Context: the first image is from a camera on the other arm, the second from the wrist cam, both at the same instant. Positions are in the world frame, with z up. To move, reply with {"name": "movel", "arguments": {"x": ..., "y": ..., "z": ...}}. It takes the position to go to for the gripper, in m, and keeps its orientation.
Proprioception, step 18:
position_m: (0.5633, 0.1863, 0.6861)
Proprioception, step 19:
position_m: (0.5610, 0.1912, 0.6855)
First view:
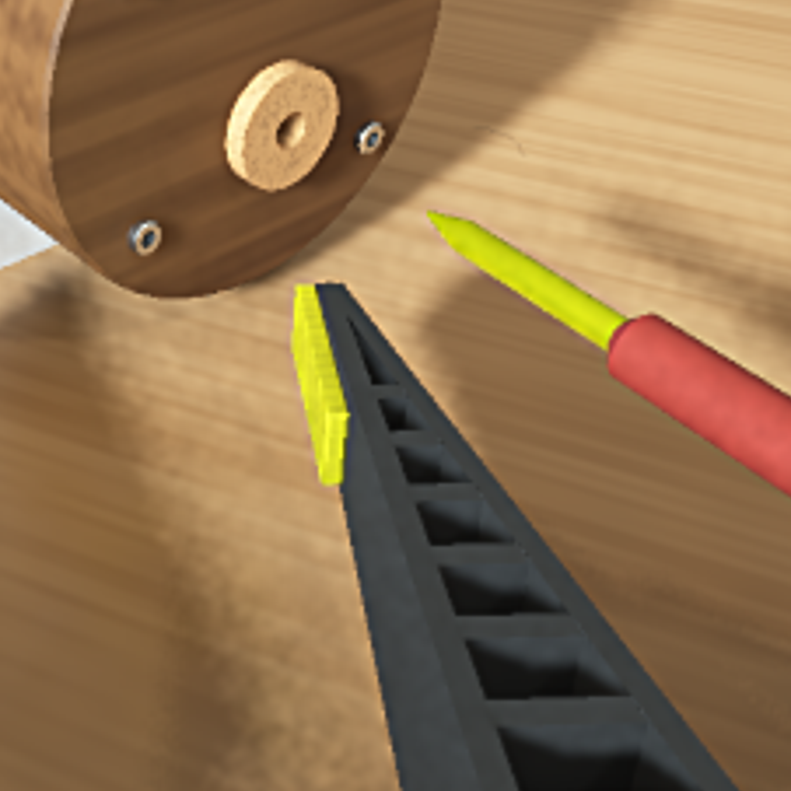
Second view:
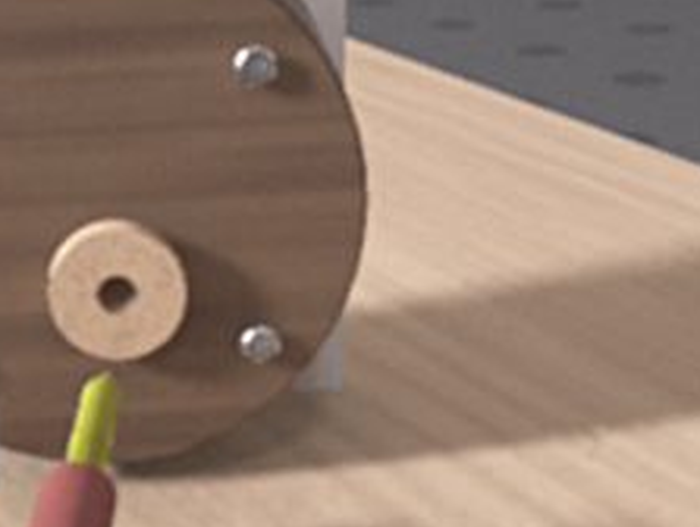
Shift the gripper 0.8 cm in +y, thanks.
{"name": "movel", "arguments": {"x": 0.5610, "y": 0.1992, "z": 0.6855}}
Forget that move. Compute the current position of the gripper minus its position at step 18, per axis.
(-0.0023, 0.0049, -0.0006)
